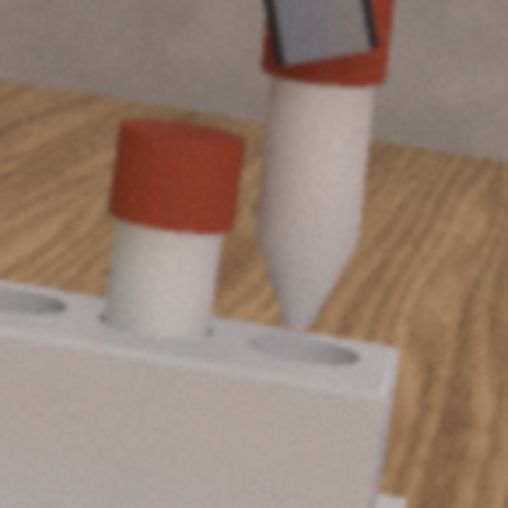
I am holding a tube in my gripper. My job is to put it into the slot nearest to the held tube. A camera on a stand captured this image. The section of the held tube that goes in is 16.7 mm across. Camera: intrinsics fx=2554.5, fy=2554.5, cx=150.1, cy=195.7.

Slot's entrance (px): (303, 349)
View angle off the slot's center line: 77°
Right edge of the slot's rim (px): (360, 358)
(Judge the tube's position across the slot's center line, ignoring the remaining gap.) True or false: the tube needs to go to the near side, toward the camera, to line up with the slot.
True
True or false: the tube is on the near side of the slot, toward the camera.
False
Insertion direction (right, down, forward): [-0.14, 0.98, 0.17]
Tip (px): (297, 325)
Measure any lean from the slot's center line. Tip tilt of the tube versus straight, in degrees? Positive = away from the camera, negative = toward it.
+3°
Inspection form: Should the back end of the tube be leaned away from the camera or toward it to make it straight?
The back end should be leaned 3° away from the camera.
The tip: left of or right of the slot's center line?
Left
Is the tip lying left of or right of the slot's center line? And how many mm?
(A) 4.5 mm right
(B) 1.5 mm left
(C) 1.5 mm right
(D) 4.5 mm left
B
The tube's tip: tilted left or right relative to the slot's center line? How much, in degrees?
Right, 3°
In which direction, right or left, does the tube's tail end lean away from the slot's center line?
Left
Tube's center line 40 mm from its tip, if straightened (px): (333, 83)
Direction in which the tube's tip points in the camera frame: [-0.09, 0.97, 0.22]
